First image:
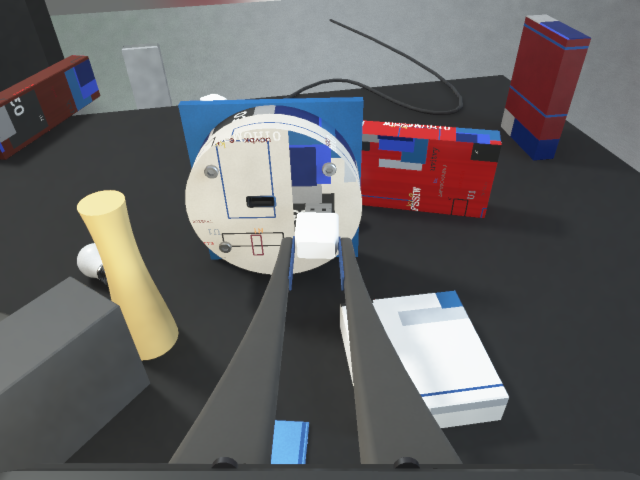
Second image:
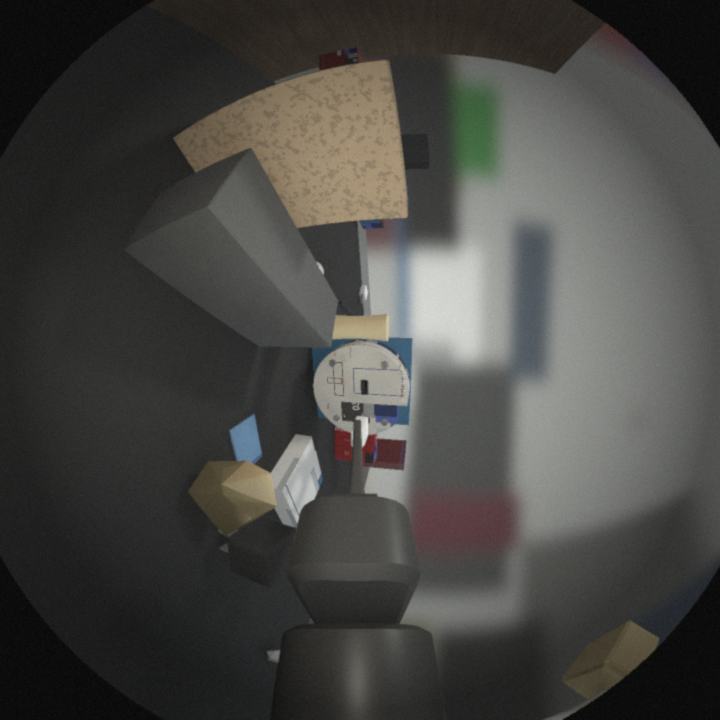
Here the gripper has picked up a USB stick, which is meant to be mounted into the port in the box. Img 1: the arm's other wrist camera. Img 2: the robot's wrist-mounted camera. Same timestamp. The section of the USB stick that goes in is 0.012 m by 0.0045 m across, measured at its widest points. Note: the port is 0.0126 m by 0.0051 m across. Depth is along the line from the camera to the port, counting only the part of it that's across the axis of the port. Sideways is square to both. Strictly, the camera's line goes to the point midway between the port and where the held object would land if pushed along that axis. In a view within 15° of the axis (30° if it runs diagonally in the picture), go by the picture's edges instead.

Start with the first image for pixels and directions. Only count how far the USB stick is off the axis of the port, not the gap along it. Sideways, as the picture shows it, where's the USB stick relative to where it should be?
Too far right
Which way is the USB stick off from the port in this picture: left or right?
right
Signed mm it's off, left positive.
-27.2 mm
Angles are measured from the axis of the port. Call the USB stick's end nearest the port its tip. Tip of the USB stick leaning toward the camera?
No
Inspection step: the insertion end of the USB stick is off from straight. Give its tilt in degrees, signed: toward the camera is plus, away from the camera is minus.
-2°
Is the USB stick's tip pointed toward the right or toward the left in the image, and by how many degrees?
Toward the right, 2°
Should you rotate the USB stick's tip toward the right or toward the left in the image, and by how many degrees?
Toward the left, 2°
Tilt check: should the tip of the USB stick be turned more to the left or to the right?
left
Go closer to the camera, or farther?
Farther.
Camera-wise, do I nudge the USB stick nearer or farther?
farther
